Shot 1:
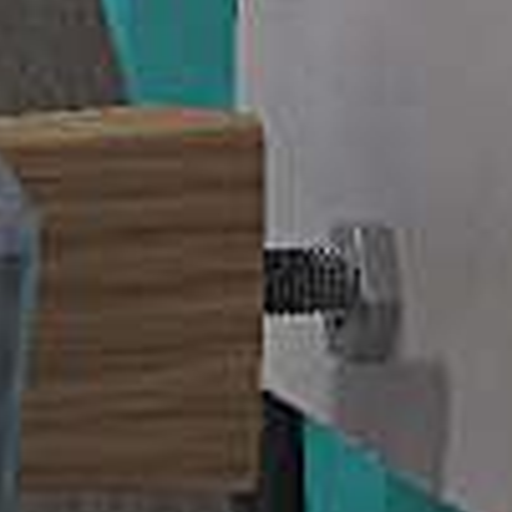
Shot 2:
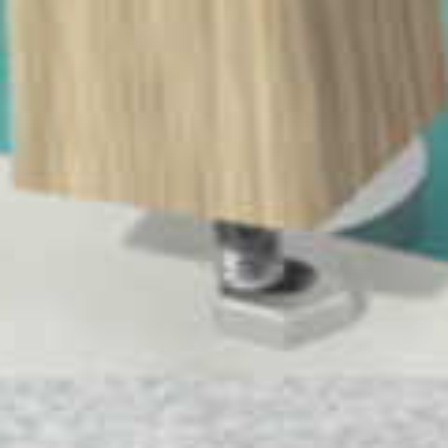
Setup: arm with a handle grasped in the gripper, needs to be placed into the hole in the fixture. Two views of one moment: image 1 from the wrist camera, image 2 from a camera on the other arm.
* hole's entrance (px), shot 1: [340, 292]
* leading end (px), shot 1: [344, 278]
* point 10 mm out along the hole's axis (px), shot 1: [232, 294]
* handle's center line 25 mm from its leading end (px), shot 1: [70, 292]
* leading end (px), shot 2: [251, 274]
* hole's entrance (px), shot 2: [281, 276]
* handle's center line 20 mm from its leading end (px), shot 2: [232, 69]
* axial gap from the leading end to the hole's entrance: 0.4 mm
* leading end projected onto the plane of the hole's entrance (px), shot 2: [251, 278]
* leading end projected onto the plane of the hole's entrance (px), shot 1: [348, 278]
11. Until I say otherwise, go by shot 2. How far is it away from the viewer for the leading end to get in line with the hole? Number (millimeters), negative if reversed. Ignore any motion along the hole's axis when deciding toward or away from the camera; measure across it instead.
0.3
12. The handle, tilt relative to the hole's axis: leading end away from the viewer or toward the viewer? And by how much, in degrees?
toward, 4 degrees
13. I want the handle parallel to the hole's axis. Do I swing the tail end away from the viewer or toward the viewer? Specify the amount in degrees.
toward, 4 degrees
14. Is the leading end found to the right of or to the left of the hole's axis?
left
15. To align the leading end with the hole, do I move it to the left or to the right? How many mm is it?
right, 2.7 mm
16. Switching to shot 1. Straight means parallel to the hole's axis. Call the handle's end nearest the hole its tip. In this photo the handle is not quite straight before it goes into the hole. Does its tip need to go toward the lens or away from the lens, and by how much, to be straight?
Toward the lens, 5°
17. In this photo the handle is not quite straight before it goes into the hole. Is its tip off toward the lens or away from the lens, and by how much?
Away from the lens, 5°
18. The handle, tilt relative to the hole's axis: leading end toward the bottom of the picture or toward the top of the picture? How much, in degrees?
up, 2 degrees
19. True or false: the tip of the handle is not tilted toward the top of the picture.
False
